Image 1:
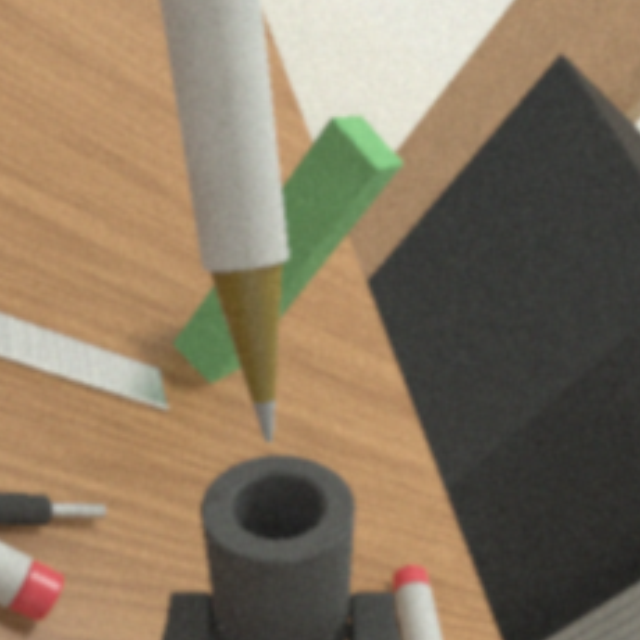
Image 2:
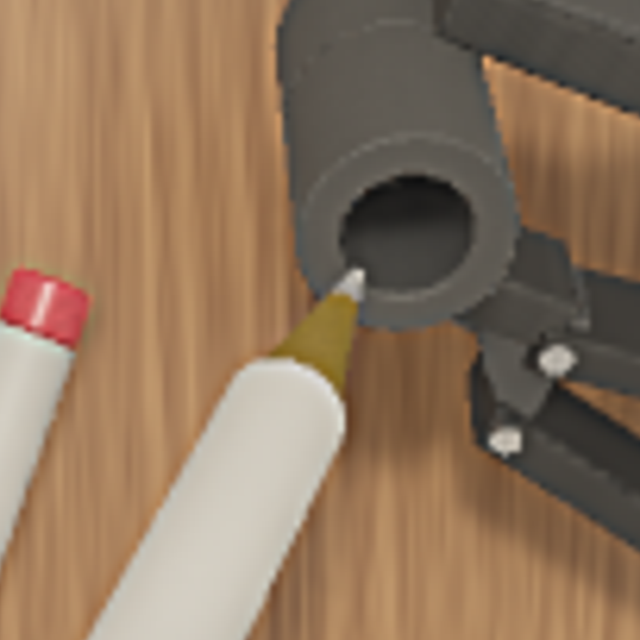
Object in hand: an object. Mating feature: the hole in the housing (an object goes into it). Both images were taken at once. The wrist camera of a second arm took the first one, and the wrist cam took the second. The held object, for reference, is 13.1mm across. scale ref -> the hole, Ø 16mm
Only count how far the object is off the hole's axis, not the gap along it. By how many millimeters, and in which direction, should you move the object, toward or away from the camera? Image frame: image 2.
2.3 mm away from the camera
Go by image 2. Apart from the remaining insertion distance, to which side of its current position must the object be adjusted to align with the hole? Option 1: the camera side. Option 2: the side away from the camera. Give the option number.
2
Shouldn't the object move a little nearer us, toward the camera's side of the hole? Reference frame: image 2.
No
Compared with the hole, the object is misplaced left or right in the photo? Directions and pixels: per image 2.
Left
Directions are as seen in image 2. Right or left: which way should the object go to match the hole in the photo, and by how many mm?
Right, 6.3 mm
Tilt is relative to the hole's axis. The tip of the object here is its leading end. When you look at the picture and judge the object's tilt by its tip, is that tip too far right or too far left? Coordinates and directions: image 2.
The tip is too far right.
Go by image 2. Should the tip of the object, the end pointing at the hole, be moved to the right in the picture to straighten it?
No
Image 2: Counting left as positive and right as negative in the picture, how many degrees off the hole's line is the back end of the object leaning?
20.1°
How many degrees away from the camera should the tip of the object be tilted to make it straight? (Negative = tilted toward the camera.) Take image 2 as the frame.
-5.9°
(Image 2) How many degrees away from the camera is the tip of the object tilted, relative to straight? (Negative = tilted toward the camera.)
5.9°
